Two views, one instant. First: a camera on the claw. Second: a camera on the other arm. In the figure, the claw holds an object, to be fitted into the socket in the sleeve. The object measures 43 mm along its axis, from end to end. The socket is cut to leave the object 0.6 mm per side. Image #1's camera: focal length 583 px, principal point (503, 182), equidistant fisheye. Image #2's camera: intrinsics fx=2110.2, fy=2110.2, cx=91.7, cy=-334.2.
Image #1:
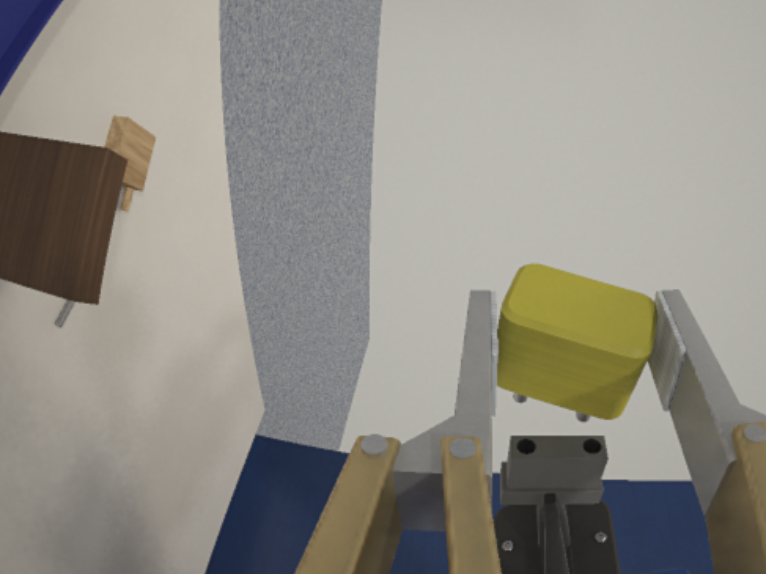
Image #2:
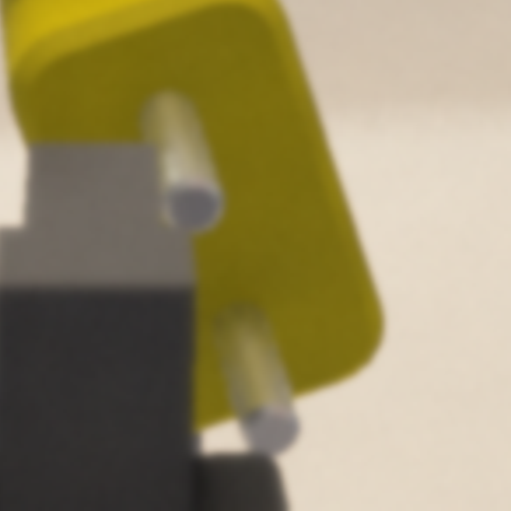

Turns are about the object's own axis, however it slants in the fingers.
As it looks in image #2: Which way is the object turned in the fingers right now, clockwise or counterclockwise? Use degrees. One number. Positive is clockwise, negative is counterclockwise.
-19
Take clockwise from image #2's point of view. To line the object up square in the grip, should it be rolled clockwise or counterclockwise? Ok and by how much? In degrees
19° clockwise
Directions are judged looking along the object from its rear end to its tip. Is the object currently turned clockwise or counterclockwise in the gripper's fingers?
clockwise
